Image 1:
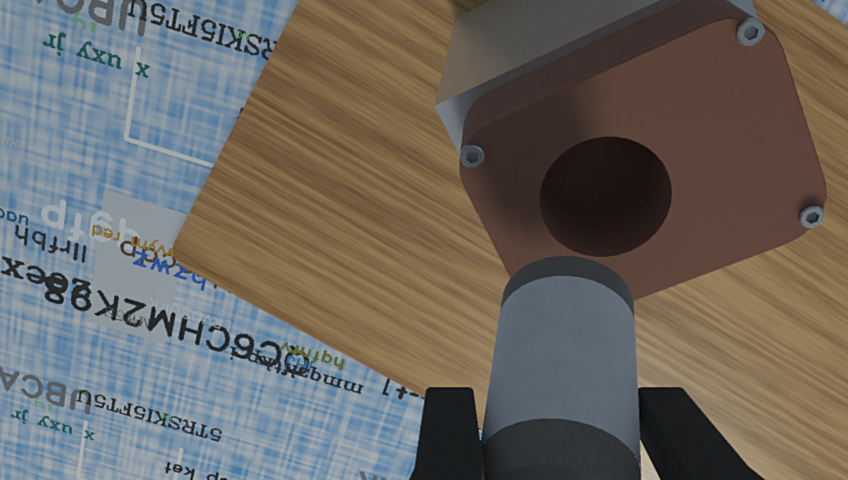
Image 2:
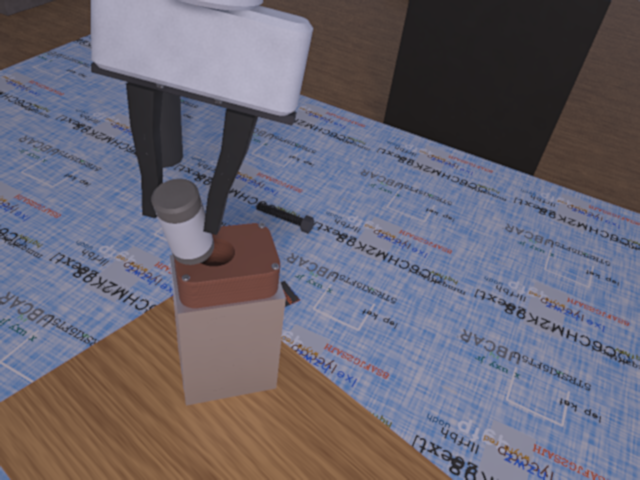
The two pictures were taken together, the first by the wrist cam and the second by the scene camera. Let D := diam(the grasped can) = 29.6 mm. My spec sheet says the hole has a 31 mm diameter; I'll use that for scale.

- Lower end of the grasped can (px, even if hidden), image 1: [567, 300]
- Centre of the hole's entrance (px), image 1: [605, 198]
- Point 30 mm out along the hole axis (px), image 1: [623, 255]
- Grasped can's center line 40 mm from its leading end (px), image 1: [559, 440]
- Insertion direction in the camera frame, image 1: [0.08, -0.44, 0.90]
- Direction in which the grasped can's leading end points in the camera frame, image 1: [0.17, -0.61, 0.77]
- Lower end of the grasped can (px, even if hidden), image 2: [193, 249]
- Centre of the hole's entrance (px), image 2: [214, 252]
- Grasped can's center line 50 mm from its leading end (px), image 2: [177, 203]
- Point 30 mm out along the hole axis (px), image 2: [213, 221]
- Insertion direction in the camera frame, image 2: [-0.11, 0.74, 0.66]
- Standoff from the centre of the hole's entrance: 17.0 mm
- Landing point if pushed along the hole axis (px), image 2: [194, 266]
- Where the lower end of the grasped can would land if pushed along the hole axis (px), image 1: [561, 266]

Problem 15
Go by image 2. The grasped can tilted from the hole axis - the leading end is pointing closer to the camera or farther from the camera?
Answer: Farther

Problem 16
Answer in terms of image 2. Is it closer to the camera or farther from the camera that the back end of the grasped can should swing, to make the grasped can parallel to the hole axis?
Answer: Farther

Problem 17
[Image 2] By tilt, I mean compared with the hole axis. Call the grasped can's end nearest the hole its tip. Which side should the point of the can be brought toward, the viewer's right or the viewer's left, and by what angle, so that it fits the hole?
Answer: The viewer's left, 10°

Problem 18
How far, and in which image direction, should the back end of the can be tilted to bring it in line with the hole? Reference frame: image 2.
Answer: 10° to the right

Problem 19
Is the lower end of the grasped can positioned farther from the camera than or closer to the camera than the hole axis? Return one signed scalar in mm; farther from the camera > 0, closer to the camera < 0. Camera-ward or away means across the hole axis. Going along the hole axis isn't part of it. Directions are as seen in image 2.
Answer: -14.2

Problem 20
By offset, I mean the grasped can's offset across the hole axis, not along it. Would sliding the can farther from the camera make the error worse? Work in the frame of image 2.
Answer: No
